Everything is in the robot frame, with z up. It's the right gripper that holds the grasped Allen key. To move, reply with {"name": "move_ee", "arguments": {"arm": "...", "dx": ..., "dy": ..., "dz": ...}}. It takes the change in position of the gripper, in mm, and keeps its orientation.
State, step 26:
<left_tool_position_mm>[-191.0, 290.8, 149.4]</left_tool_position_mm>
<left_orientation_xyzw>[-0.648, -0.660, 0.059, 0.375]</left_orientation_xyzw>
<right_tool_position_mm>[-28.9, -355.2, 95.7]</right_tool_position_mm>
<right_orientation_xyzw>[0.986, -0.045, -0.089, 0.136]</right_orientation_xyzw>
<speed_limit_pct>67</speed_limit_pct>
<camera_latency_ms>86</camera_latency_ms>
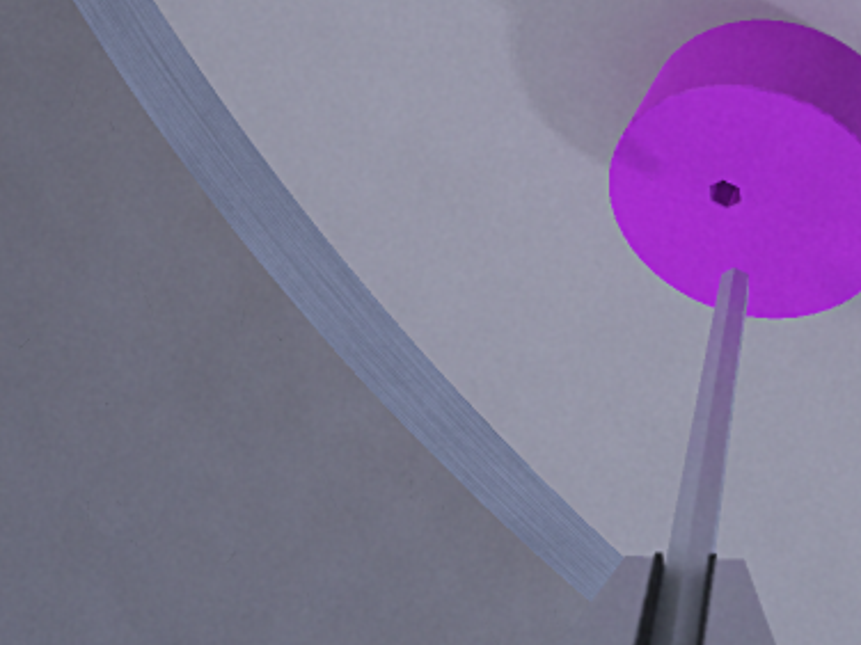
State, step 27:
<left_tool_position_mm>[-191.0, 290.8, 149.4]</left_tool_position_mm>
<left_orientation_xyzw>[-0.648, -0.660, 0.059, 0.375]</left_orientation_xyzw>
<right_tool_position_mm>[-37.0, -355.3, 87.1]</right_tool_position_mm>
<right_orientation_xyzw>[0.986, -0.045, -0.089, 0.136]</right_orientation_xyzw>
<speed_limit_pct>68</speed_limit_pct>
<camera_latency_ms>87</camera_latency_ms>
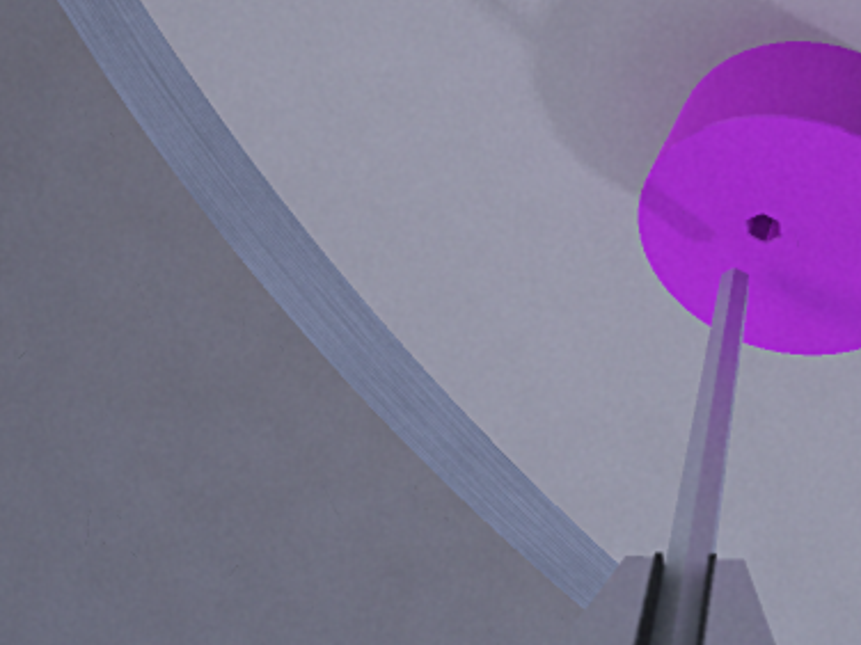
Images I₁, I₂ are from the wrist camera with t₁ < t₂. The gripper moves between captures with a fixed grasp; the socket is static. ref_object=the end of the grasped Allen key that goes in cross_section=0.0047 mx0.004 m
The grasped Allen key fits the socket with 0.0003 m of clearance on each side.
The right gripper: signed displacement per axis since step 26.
[-8.1, -0.1, -8.6]
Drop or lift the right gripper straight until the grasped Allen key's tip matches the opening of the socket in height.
{"name": "move_ee", "arguments": {"arm": "right", "dx": 0.0, "dy": 0.0, "dz": -5.6}}
